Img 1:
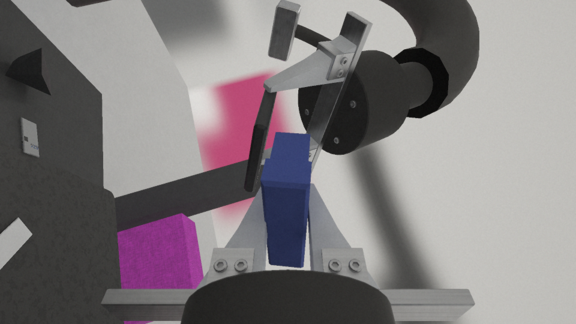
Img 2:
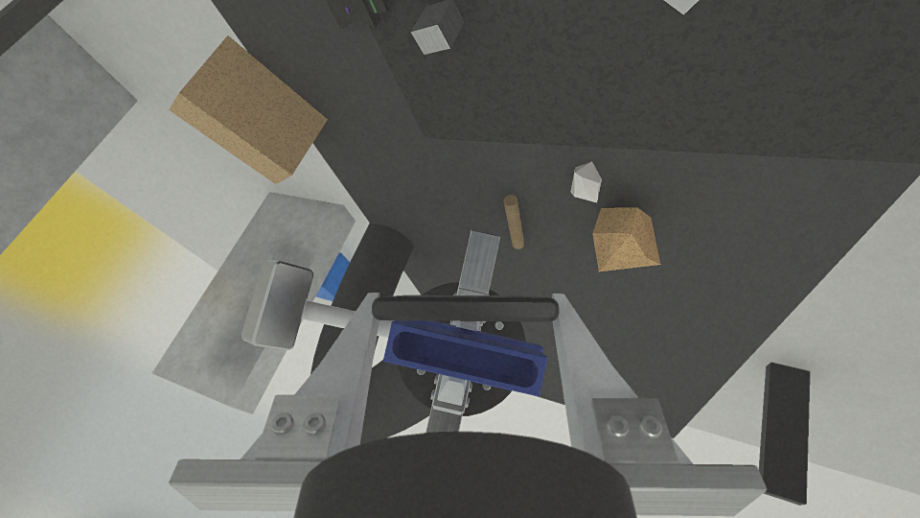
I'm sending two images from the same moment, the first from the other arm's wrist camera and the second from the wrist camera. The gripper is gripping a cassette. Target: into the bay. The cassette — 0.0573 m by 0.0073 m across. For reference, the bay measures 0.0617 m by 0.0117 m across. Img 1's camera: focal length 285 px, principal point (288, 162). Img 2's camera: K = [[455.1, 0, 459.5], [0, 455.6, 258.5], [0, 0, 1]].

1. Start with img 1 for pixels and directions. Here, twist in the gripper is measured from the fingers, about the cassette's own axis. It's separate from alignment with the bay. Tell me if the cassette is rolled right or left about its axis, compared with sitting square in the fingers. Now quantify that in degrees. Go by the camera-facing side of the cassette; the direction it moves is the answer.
0°

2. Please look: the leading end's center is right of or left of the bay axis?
Left

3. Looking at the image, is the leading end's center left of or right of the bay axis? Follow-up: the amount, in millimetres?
Left, 23 mm

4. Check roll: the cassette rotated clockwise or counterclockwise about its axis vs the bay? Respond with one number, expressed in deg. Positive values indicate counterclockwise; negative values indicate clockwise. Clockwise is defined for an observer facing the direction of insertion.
12
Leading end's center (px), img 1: (253, 164)
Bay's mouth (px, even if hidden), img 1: (292, 179)
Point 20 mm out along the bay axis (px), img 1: (295, 155)
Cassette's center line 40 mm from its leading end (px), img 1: (265, 120)
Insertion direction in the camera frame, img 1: [-0.11, 0.69, -0.71]
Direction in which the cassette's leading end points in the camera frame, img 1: [-0.11, 0.72, -0.69]
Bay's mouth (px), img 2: (465, 359)
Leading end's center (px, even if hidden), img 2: (468, 304)
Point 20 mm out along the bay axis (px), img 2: (464, 367)
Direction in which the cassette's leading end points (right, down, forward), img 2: [0.05, 0.07, 1.00]
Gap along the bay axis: 6 mm
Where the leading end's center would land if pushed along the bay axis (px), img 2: (468, 303)
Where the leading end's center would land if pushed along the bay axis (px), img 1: (251, 172)
